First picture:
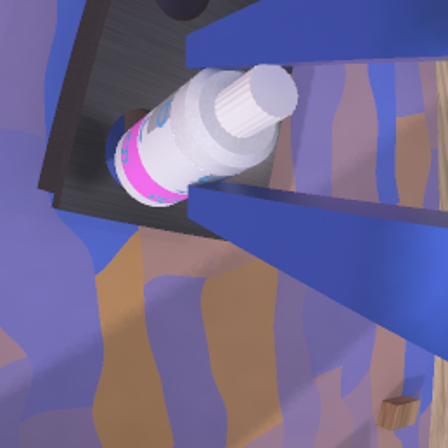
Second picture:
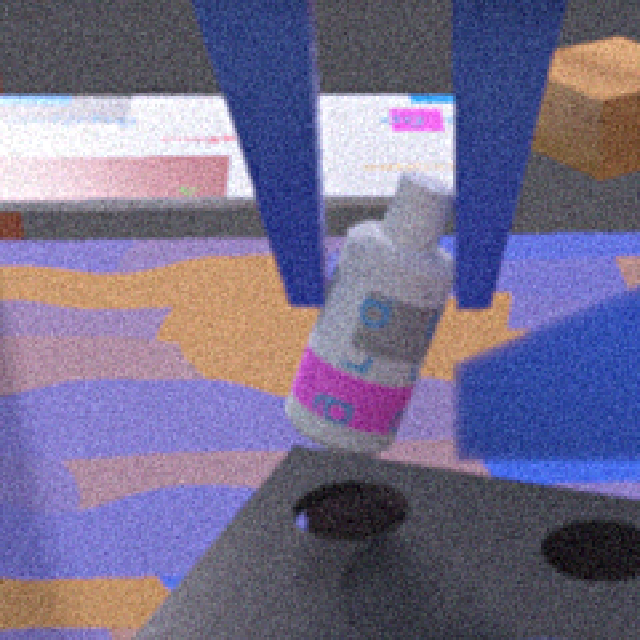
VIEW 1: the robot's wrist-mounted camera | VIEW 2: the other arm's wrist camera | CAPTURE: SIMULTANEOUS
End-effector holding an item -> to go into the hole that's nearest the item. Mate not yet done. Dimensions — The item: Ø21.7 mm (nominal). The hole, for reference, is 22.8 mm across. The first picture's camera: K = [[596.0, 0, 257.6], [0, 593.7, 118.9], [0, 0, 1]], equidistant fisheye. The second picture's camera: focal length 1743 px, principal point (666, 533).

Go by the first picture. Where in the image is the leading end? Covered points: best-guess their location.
(152, 166)
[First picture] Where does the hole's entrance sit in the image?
(140, 149)
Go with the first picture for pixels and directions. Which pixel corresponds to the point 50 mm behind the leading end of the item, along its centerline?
(264, 95)
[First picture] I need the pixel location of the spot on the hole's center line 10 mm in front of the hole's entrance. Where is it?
(162, 152)
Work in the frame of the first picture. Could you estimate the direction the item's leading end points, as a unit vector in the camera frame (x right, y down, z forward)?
[-0.56, 0.33, 0.77]
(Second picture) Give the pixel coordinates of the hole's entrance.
(351, 509)
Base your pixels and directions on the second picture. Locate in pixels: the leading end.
(335, 434)
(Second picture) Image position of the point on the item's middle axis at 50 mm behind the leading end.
(424, 197)
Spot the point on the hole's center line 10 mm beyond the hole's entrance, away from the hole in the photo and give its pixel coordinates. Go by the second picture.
(349, 465)
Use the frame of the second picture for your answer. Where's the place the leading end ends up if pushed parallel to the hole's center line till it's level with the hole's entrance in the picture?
(338, 494)
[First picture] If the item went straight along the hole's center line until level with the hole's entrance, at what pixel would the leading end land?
(123, 161)
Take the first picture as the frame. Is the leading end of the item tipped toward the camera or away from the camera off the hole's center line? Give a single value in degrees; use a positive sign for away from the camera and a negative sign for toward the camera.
13
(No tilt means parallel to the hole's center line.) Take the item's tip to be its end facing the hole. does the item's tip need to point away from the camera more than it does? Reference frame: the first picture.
no
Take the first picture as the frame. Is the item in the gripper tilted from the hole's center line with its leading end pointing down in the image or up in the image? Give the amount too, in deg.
down, 19 degrees
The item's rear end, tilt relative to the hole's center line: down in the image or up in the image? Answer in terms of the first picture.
up
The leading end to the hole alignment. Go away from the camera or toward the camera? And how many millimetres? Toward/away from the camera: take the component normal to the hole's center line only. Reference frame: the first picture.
away, 5.1 mm
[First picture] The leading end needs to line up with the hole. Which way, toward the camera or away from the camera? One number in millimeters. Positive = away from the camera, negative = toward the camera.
5.1
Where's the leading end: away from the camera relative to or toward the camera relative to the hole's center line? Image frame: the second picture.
away
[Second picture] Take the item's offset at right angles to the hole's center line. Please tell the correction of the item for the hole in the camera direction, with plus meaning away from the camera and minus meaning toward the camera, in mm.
-6.0 mm
